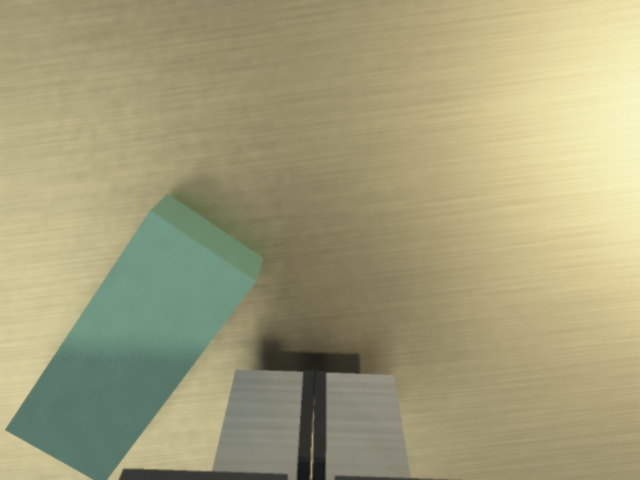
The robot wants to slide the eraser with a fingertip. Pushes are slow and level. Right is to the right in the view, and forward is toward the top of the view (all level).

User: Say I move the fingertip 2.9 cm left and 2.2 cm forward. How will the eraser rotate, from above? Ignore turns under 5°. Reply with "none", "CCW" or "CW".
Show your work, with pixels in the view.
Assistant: The push goes from (313, 404) to (151, 296).
In the view, it goes mostly left.
The center of mass is at (134, 343).
The push's line passes above the center of mass.
Pushing left, above the center of mass, turns it counterclockwise.
Answer: CCW

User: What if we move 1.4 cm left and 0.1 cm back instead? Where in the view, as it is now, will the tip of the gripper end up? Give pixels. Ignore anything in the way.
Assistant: (244, 406)

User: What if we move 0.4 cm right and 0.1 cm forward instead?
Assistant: (335, 400)
